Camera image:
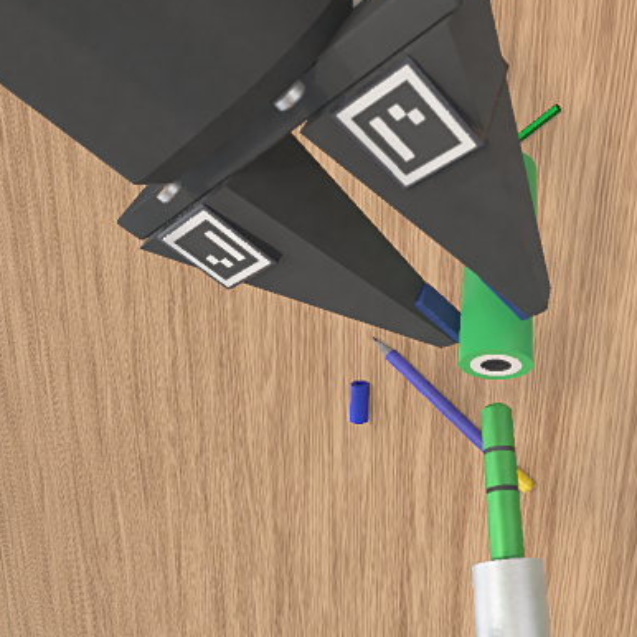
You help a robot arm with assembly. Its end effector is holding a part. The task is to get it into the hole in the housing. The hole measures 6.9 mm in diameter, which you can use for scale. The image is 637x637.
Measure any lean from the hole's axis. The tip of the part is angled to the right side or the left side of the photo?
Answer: It is angled to the left side.
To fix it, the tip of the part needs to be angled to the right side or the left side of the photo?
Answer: It needs to be angled to the right side.
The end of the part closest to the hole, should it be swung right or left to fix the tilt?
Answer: It should be swung right.
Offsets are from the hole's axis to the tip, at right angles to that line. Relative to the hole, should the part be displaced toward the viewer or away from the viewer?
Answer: Away from the viewer
